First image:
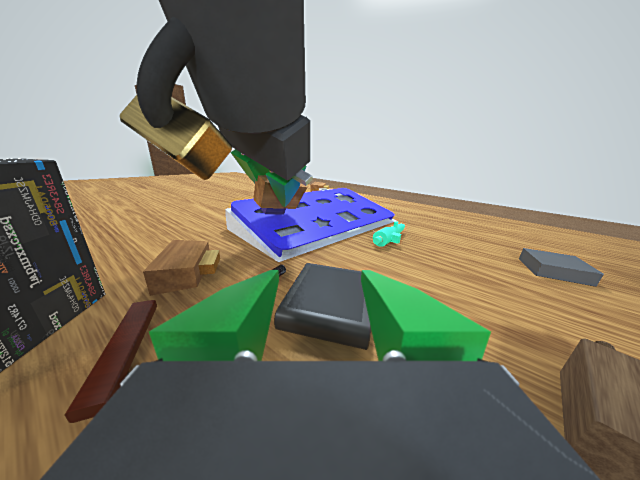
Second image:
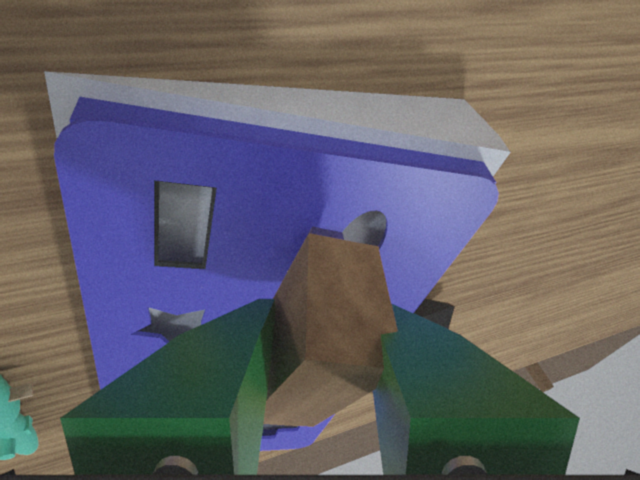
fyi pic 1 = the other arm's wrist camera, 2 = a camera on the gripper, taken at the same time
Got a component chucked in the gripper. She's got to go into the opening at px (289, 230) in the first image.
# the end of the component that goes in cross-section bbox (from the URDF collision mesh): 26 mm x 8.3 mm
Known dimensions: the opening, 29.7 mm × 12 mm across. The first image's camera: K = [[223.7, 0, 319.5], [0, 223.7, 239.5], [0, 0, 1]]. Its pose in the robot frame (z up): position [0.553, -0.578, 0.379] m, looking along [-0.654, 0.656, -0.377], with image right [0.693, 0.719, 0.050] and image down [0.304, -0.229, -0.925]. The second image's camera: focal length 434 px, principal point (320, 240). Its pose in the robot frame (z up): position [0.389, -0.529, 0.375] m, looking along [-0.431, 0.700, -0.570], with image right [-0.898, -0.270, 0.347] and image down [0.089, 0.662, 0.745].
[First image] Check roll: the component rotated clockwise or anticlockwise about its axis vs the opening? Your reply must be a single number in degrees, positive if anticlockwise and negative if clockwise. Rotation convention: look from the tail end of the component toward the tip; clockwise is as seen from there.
-2

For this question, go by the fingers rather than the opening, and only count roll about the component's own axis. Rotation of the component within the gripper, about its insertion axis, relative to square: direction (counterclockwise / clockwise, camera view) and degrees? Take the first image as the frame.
clockwise, 19°

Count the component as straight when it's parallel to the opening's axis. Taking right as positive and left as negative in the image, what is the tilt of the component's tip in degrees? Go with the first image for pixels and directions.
-10°

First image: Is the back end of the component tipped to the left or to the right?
right

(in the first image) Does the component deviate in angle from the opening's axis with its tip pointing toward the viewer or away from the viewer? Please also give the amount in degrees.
2° toward

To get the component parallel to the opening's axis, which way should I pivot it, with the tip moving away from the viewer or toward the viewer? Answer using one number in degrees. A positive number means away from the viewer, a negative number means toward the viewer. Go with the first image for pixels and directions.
+2

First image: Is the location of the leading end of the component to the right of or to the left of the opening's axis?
Left

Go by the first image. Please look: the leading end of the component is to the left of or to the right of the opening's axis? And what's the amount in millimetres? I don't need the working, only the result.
21 mm left

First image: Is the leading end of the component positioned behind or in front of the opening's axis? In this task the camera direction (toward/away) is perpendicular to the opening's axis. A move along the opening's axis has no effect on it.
Behind

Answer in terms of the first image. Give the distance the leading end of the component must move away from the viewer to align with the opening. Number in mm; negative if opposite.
-28
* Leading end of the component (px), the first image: (272, 212)
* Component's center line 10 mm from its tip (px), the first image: (275, 205)
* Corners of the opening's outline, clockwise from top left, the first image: (274, 230), (297, 225), (303, 230), (281, 236)
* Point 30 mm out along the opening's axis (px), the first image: (293, 204)
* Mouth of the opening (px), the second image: (182, 230)
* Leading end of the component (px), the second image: (312, 253)
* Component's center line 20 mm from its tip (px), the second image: (311, 321)
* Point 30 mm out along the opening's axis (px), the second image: (172, 333)
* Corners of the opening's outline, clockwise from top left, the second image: (158, 183), (212, 190), (202, 267), (157, 264)
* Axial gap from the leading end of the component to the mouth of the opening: 4 mm
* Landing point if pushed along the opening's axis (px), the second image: (310, 242)
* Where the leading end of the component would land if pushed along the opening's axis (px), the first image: (272, 215)
